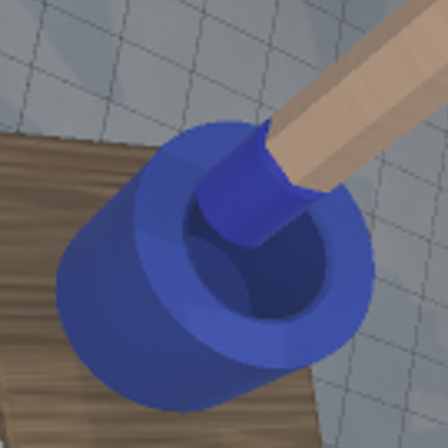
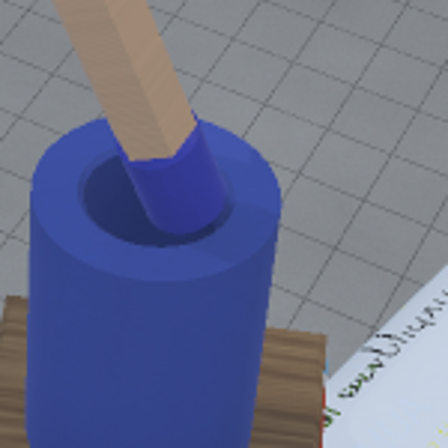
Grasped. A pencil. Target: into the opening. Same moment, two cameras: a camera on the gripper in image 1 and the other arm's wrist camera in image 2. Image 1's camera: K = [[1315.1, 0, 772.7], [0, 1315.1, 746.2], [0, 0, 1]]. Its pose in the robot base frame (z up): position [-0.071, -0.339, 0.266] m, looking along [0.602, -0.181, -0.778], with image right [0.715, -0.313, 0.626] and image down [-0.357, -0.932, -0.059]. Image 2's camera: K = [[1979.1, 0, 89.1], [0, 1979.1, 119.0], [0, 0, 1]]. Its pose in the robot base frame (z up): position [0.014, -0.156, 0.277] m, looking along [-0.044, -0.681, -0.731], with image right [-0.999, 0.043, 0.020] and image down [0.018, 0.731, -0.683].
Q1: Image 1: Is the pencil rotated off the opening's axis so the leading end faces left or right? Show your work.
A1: Leading end at (228, 212)
30 mm back along its center line: (400, 73)
If it were straight, that would be at (333, 131)
The difference has a component of 81.4 px right
At about 10.49 px/mm, that's 81.4 / 10.49 = 7.8 mm
Its tail end leans asin(7.8 / 30) = 15° that way, so its leading end points left
=> left

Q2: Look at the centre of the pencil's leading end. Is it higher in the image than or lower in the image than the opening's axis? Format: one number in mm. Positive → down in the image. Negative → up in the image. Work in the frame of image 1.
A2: -2.6

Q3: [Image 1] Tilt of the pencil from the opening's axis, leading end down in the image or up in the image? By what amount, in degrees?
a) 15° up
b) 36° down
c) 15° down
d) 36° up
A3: c
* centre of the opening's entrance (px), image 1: (261, 247)
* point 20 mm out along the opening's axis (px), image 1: (328, 201)
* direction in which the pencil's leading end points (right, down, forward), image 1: [-0.79, 0.22, 0.56]
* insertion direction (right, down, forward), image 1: [-0.64, -0.06, 0.76]
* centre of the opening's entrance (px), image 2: (156, 192)
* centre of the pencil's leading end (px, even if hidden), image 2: (188, 204)
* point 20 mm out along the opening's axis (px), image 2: (167, 45)
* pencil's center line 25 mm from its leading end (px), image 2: (123, 56)
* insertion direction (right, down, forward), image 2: [-0.04, 0.76, 0.64]
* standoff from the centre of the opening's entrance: 1.6 mm
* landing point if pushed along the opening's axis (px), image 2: (187, 215)
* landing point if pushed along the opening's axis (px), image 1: (223, 216)
